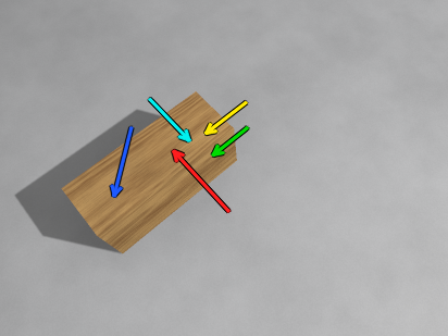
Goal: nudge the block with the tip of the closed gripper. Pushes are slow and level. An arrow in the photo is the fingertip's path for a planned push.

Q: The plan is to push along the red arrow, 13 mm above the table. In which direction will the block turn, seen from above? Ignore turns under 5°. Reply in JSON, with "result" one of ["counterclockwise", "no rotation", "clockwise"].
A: {"result": "counterclockwise"}
